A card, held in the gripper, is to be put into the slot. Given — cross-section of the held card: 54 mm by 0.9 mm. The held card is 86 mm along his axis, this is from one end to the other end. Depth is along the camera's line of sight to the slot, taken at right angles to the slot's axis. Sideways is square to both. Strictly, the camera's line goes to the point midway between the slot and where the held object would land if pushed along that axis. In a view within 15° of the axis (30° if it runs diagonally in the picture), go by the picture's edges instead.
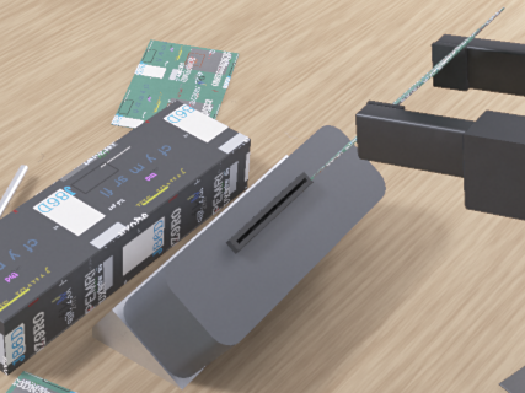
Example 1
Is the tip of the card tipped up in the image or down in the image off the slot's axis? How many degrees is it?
0°
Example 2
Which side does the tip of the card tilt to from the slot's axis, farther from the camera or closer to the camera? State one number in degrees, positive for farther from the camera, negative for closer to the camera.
0
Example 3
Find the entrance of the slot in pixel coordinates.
(272, 209)
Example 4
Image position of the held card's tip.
(346, 146)
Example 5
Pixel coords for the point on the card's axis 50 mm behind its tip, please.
(415, 86)
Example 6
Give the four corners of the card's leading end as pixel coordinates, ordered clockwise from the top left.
(311, 177), (376, 116), (378, 118), (313, 178)
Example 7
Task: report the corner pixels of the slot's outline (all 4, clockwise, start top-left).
(236, 240), (304, 177), (307, 180), (239, 243)
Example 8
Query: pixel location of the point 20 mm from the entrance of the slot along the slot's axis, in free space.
(295, 190)
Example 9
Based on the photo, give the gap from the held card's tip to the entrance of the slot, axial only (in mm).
60.9 mm
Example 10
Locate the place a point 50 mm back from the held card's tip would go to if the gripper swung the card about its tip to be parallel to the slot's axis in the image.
(416, 87)
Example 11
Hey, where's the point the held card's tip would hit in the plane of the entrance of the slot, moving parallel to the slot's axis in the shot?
(272, 208)
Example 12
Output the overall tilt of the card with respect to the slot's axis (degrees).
0°
